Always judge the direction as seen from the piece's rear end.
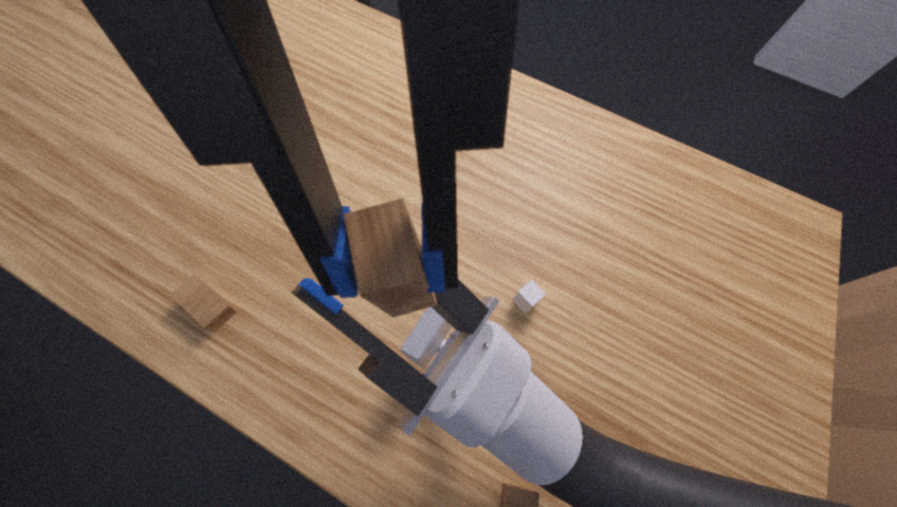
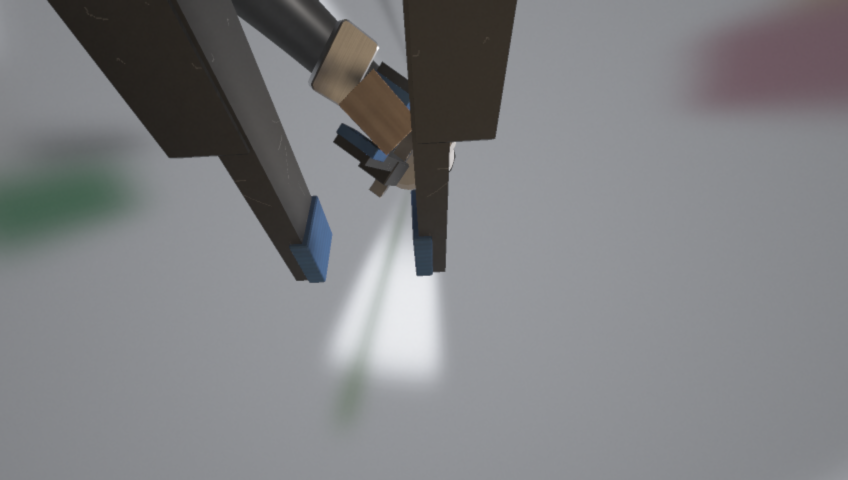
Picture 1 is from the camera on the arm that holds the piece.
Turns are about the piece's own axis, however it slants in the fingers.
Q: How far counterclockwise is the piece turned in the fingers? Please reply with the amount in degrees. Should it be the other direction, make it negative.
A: +12
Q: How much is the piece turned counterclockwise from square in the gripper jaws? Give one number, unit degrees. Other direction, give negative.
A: +12
